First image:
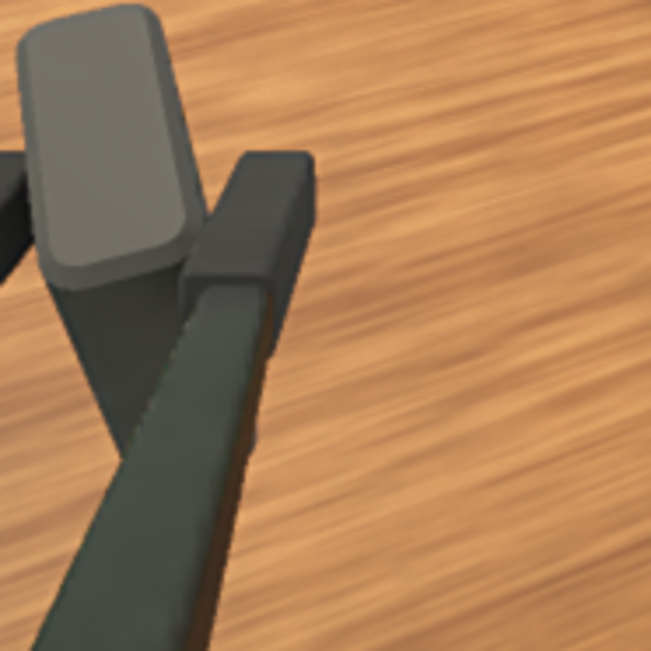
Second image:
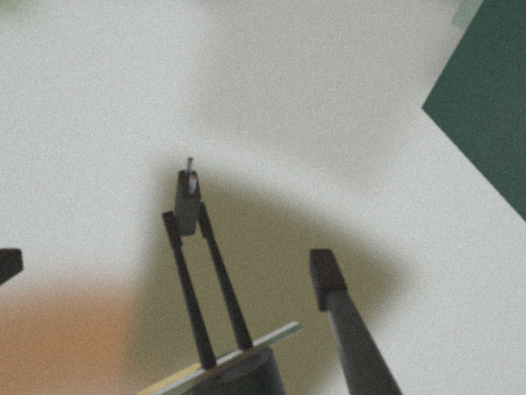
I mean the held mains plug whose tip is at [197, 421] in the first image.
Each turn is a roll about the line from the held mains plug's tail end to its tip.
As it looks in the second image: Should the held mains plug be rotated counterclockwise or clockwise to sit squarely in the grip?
Counterclockwise
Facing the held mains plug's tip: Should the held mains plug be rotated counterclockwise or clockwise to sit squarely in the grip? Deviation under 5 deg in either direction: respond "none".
Counterclockwise
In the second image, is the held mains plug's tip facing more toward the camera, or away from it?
Toward
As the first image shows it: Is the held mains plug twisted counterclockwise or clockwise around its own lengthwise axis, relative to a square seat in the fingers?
Counterclockwise
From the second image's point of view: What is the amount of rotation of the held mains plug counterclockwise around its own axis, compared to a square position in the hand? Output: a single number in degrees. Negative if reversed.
-18
